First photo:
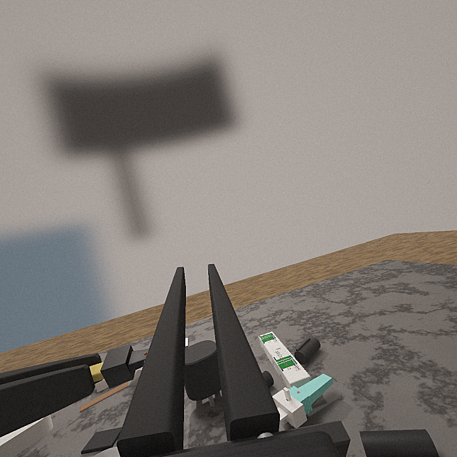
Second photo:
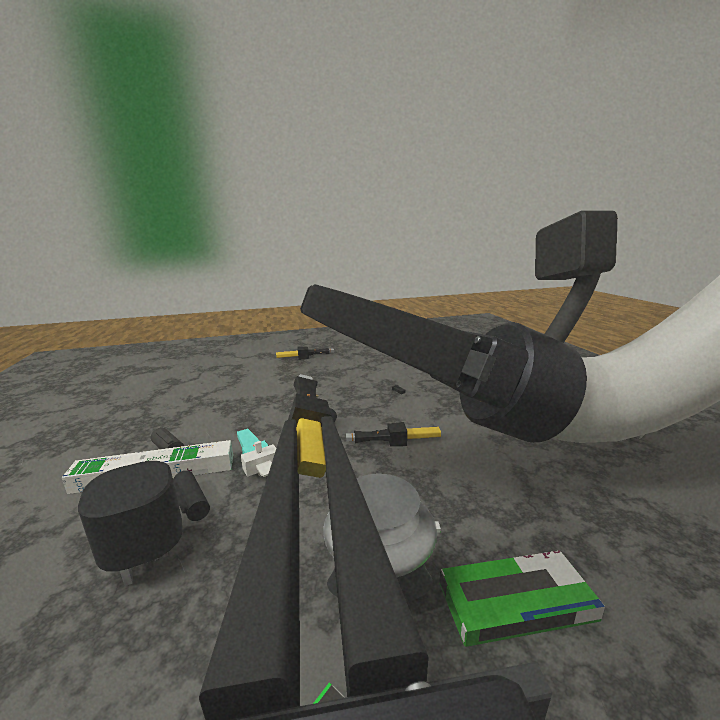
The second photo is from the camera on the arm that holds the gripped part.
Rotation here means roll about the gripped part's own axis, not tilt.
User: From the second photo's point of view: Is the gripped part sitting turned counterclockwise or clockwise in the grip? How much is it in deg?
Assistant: Clockwise, 20°

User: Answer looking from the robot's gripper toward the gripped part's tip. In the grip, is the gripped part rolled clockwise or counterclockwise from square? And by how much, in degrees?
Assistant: Clockwise, 20°

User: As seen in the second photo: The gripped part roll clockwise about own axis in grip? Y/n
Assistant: Yes

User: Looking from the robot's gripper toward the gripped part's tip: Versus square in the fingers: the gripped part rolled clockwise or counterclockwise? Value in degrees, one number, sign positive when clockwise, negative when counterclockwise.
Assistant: 20
